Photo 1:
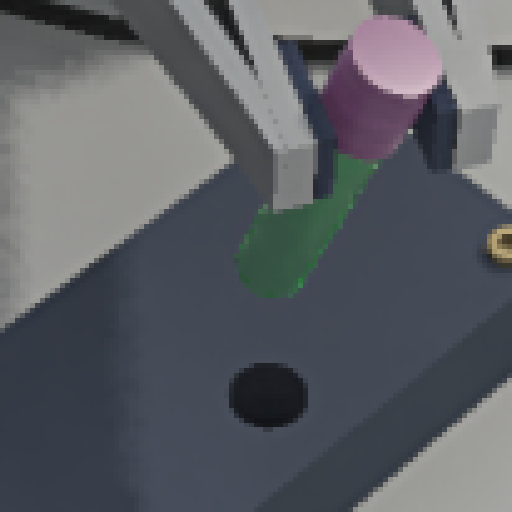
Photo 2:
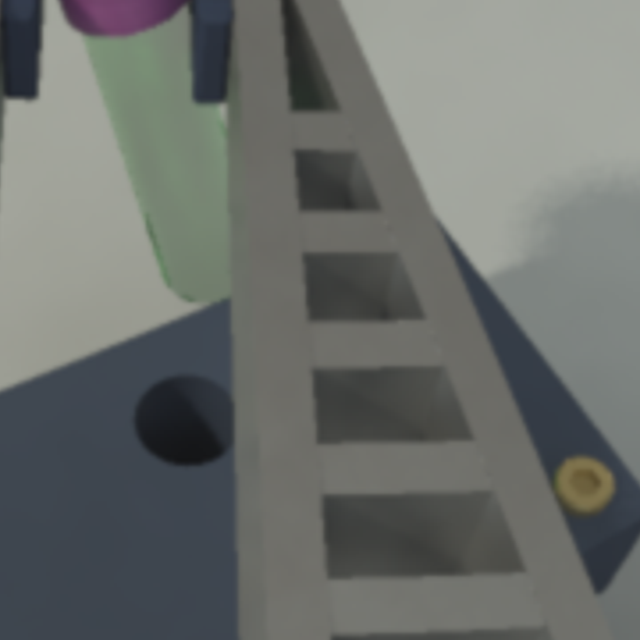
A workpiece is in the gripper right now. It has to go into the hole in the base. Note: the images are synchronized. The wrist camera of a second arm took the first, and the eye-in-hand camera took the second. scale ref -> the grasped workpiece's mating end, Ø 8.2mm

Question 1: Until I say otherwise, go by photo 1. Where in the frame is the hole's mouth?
x=268, y=395
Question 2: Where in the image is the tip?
x=267, y=271
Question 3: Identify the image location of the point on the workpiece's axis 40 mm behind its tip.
x=396, y=57
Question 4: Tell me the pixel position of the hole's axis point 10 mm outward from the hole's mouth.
x=270, y=345
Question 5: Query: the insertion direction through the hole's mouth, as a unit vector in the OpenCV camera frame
[-0.07, 0.53, 0.85]
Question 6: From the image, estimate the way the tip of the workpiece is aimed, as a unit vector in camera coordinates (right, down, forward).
[-0.36, 0.44, 0.82]
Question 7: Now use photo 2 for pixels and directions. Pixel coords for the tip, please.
x=212, y=270
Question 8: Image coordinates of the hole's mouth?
x=187, y=420
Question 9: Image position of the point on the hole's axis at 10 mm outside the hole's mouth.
x=192, y=366
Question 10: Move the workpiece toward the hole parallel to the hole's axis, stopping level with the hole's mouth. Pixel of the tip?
x=196, y=416
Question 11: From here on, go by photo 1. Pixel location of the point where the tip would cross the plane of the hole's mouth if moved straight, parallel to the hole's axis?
x=262, y=399
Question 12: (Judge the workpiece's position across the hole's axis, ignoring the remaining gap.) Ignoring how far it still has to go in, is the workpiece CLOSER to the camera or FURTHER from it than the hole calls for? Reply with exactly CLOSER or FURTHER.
CLOSER
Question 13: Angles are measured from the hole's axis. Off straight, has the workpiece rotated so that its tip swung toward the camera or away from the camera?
Away from the camera
